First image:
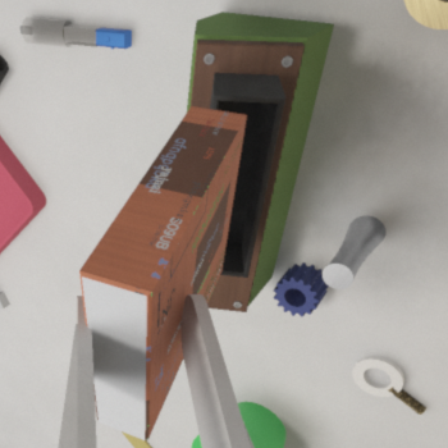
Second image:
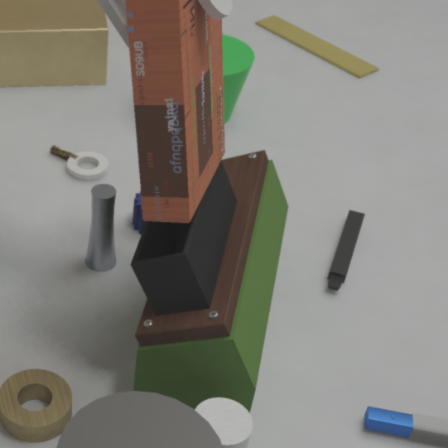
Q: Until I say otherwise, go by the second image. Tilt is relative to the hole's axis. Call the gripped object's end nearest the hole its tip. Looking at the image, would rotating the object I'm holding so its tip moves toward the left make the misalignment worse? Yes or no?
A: Yes
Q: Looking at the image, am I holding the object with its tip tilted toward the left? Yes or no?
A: Yes
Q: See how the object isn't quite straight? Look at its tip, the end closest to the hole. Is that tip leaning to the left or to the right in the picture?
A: Left
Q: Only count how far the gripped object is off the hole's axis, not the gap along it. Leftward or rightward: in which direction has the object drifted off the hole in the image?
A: Rightward
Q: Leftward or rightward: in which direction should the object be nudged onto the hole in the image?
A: Leftward
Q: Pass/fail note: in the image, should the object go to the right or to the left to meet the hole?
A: To the left
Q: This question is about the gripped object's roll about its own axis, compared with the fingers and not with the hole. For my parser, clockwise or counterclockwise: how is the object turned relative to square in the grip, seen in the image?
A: counterclockwise
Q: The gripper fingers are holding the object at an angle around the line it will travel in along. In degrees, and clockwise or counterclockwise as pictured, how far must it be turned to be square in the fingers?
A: 6 degrees, clockwise
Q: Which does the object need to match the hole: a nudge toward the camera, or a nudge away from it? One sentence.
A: It needs a nudge away from the camera.
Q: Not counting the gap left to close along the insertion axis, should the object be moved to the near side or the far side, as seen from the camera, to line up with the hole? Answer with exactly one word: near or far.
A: far
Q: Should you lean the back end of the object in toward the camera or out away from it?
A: toward
